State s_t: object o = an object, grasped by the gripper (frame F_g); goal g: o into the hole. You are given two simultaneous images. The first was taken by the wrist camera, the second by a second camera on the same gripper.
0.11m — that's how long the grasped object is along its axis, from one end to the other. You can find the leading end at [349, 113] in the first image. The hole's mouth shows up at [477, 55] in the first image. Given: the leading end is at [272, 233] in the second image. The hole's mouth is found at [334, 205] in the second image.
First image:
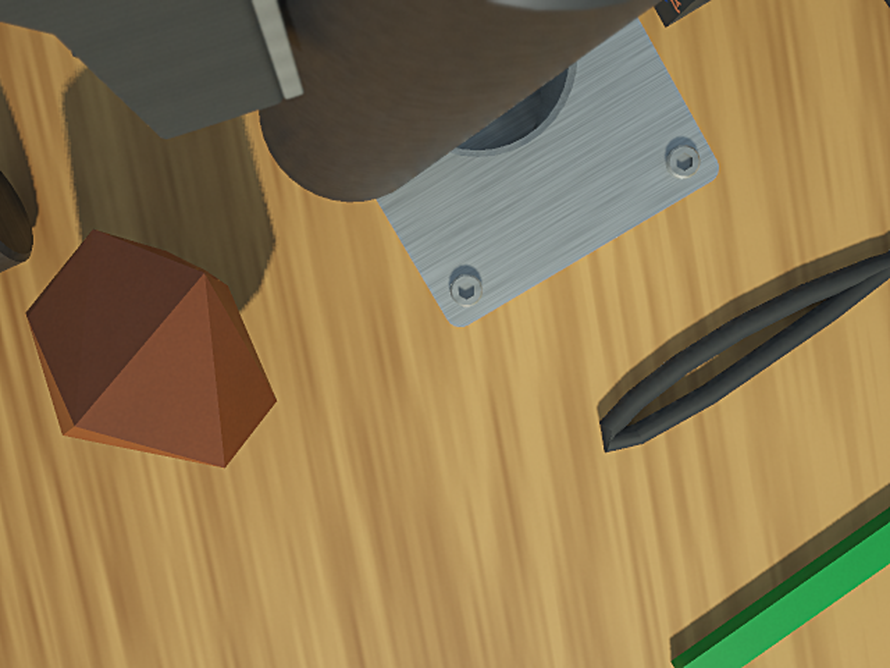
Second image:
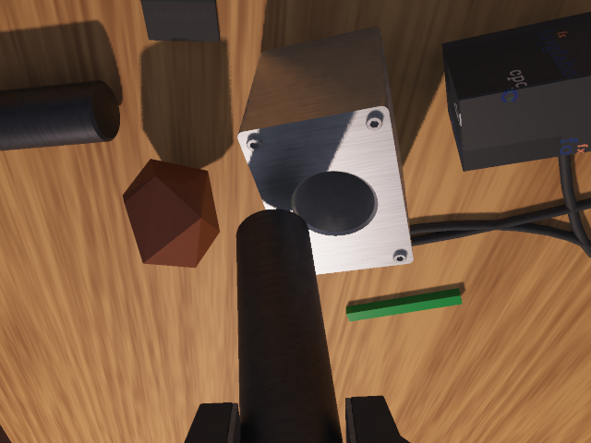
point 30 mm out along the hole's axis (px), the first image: [489, 10]
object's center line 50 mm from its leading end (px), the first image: [388, 30]
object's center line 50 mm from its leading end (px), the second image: [282, 342]
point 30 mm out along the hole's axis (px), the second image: [332, 260]
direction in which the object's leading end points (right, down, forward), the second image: [-0.09, -0.69, 0.72]
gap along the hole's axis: 12.3 mm
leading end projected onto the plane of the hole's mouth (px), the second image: [275, 212]
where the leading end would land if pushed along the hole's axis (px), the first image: [355, 123]
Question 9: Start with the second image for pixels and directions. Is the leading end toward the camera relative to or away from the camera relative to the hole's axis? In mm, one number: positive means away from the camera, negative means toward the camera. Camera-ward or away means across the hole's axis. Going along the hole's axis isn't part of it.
6.8
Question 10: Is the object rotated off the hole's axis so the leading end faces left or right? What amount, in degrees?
left, 9.8 degrees
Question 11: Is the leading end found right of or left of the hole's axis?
left
